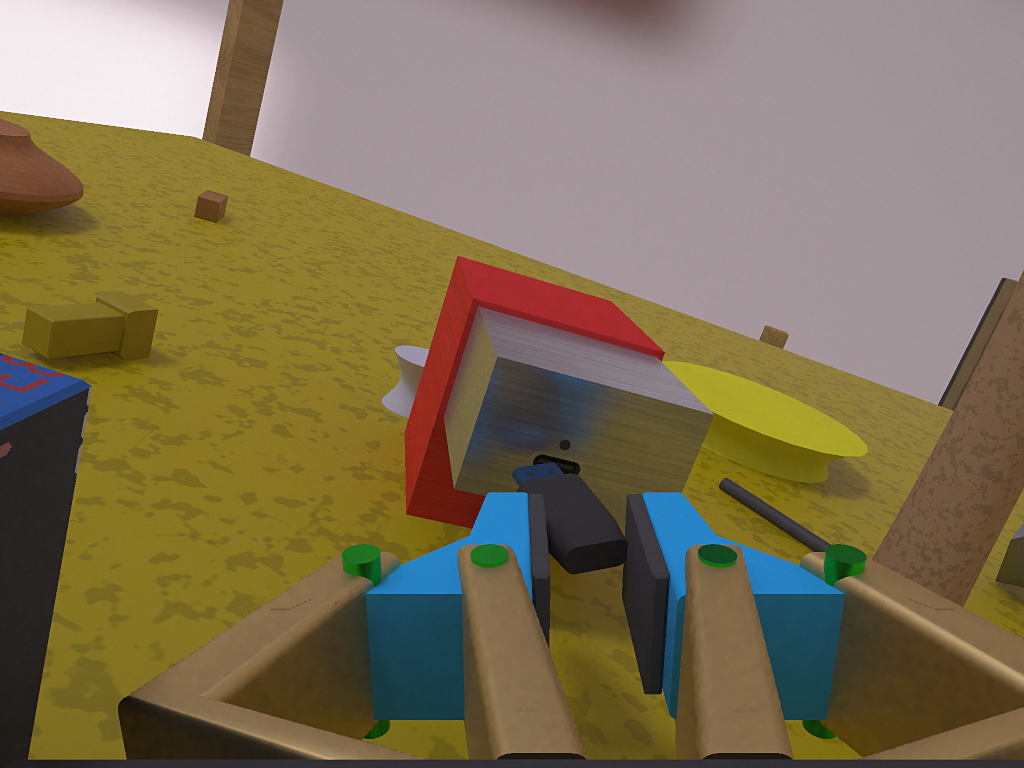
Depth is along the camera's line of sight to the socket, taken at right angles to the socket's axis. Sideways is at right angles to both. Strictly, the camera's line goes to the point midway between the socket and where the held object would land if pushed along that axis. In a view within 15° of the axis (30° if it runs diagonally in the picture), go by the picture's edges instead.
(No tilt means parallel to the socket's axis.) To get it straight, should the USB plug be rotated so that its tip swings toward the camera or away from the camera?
Away from the camera

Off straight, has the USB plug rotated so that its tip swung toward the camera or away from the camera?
Toward the camera

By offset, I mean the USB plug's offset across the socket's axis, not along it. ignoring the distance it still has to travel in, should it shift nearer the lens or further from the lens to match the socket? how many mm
further from the lens, 3.5 mm

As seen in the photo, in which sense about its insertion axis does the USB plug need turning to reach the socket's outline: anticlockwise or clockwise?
clockwise

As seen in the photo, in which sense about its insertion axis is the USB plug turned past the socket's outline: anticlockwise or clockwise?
anticlockwise

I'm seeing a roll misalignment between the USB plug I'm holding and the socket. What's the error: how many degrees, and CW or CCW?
18° CCW

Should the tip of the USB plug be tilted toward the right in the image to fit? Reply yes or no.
yes

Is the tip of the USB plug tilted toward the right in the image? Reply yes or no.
no

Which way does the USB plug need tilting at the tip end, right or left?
Right

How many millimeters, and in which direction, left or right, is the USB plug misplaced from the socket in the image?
4.0 mm, left

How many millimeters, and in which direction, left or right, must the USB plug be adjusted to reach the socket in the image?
4.0 mm, right

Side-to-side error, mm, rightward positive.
-4.0 mm
